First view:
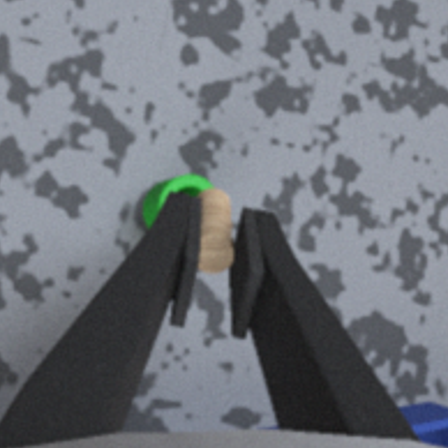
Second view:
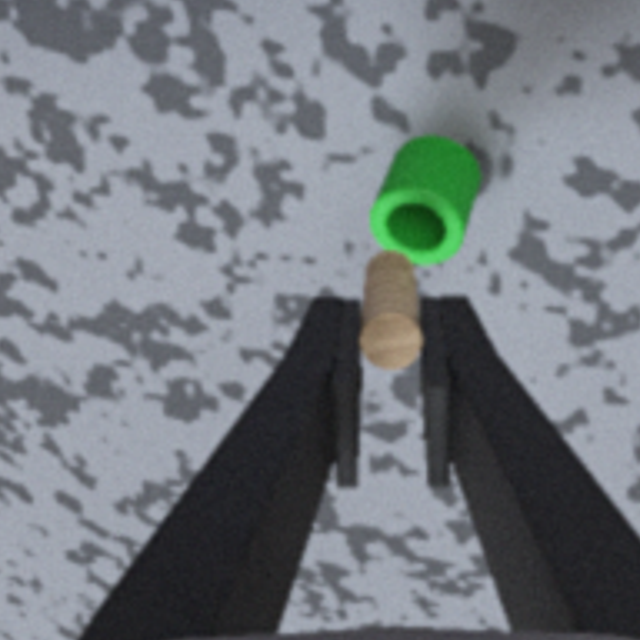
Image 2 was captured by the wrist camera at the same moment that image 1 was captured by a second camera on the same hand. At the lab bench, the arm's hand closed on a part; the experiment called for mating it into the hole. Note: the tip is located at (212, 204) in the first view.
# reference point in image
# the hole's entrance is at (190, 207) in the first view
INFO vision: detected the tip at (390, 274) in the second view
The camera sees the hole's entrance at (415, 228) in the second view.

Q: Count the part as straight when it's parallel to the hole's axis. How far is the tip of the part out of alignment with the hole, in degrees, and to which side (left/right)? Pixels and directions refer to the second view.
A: 6 degrees, left

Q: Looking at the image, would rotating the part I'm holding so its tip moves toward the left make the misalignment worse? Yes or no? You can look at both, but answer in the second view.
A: Yes

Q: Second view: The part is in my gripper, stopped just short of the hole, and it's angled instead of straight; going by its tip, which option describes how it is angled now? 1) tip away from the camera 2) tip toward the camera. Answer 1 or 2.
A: 1

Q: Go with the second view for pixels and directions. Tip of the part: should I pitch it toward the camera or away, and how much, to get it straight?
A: Toward, 28°

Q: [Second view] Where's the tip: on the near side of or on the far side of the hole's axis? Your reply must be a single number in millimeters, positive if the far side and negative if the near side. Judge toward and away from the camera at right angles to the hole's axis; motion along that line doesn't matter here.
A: 1

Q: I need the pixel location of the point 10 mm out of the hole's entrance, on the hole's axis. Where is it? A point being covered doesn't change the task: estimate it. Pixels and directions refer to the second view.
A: (401, 268)

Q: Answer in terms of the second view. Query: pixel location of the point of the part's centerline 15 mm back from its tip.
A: (390, 305)

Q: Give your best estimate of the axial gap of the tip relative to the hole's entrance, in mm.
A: 11

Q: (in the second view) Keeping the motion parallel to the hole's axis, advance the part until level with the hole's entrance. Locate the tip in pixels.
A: (407, 228)

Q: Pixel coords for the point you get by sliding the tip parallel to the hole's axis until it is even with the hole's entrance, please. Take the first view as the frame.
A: (196, 207)

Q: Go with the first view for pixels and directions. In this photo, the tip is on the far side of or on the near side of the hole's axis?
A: far side
